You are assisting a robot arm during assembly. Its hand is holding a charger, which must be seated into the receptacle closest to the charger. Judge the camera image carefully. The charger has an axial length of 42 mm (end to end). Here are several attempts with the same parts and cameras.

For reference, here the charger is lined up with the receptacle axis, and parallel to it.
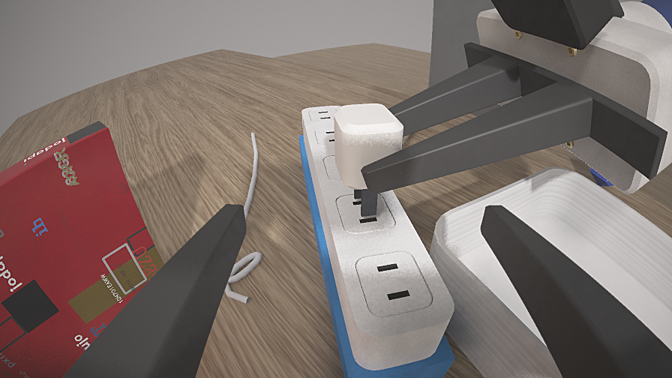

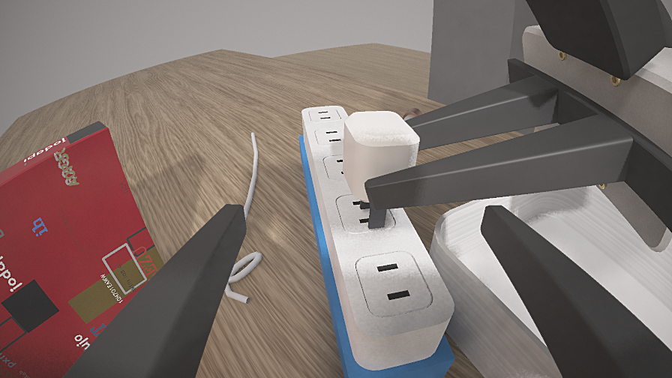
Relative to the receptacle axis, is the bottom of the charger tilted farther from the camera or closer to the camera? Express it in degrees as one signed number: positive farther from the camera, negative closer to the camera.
0
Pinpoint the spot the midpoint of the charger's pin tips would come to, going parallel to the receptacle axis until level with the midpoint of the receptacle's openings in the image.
(371, 222)
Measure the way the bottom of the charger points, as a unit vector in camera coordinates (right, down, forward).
[-0.02, 0.82, 0.57]

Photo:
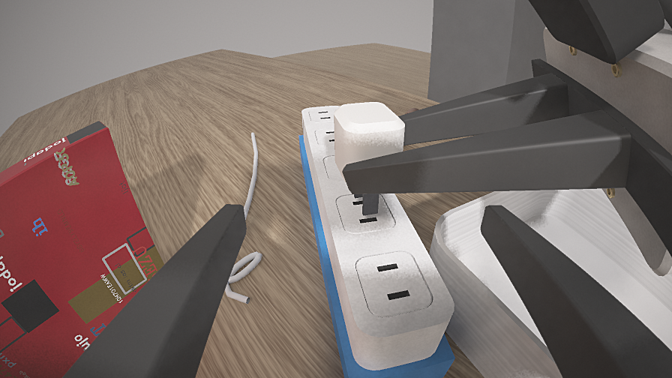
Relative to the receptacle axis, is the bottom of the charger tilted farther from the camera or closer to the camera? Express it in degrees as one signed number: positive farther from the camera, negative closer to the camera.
0
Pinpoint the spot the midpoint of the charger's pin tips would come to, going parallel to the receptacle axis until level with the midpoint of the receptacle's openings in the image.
(365, 211)
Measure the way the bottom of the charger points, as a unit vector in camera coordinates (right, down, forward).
[0.02, 0.83, 0.56]
